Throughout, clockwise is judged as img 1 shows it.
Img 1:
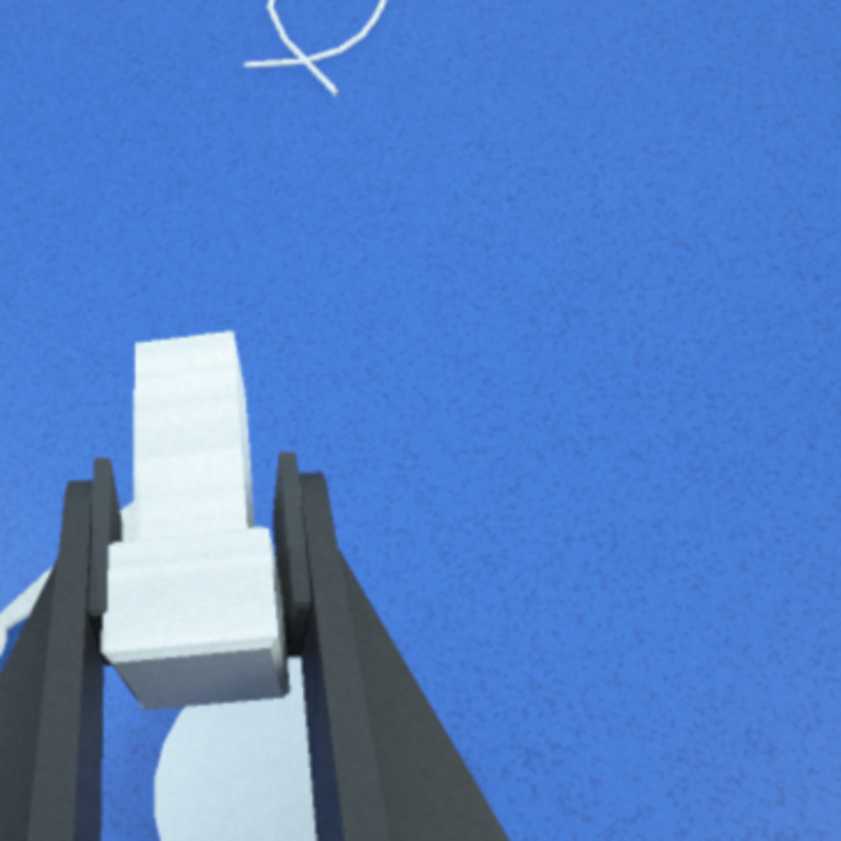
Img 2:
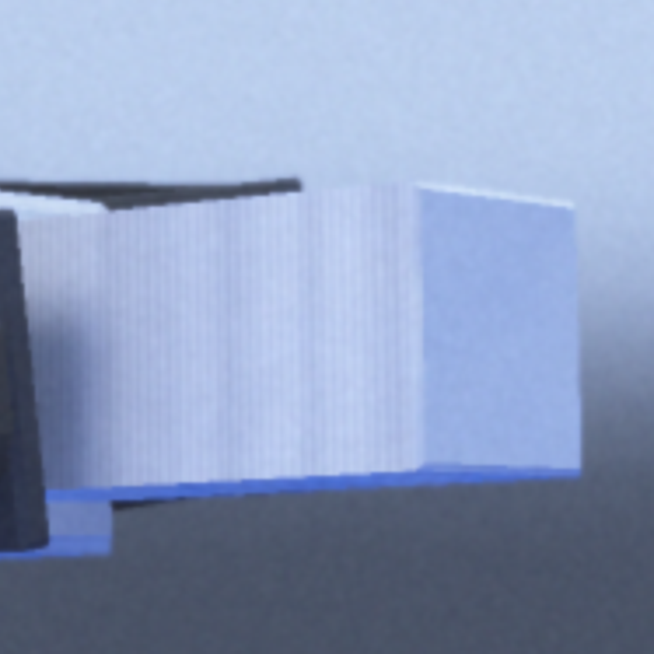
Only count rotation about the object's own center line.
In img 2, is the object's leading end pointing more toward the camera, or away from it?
toward
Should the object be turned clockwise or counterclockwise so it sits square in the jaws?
clockwise
